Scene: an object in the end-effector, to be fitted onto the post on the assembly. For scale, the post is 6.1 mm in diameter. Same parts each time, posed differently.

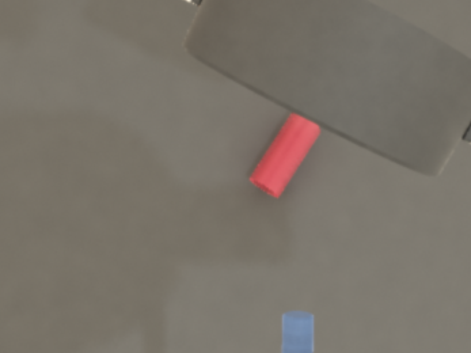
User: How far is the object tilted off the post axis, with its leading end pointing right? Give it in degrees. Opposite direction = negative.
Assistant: -27
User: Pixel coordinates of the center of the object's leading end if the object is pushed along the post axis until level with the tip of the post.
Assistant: (304, 306)
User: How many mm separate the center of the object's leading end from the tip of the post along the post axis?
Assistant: 40 mm

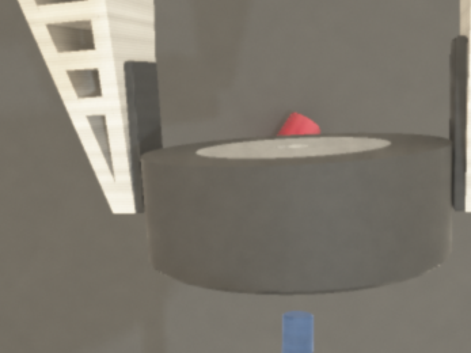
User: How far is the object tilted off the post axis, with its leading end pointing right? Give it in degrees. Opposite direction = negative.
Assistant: 3
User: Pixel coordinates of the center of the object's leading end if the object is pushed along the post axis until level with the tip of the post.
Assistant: (294, 316)
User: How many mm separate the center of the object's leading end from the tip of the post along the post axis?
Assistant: 13 mm

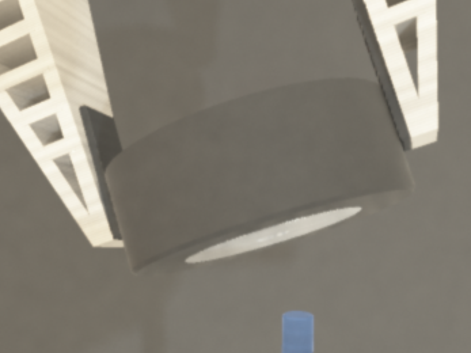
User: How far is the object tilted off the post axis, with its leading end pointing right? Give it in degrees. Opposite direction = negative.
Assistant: 18
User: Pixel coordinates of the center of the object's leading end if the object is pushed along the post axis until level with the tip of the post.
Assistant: (271, 314)
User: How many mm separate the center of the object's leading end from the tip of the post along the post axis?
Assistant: 15 mm

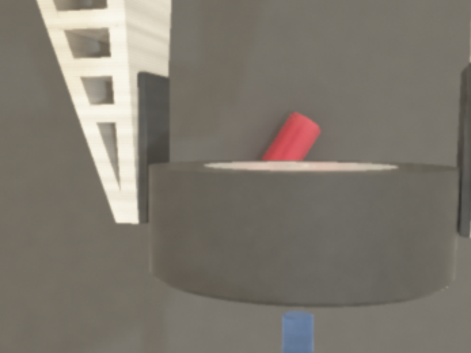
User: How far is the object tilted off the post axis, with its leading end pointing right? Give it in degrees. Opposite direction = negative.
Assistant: 0
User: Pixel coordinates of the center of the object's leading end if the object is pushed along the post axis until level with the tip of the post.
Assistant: (296, 318)
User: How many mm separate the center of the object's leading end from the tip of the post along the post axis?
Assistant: 9 mm

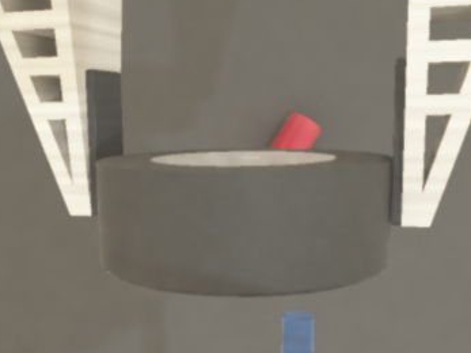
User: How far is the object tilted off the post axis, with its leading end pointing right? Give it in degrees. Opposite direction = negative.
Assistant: 1
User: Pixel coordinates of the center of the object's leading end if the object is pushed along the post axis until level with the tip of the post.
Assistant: (243, 311)
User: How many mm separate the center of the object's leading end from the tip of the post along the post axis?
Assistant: 11 mm

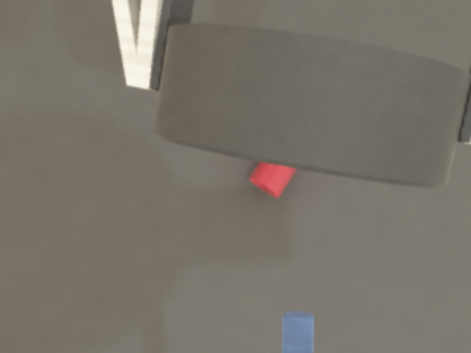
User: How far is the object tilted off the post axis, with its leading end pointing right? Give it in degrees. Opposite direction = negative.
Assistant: -10
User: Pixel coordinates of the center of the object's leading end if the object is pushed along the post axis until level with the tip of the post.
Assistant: (293, 312)
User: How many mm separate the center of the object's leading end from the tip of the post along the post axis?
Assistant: 30 mm
